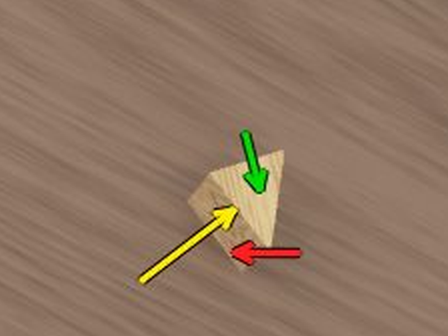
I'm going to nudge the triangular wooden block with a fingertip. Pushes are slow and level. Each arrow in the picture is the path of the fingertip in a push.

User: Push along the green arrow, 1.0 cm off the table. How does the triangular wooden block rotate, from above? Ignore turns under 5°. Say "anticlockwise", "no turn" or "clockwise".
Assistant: clockwise
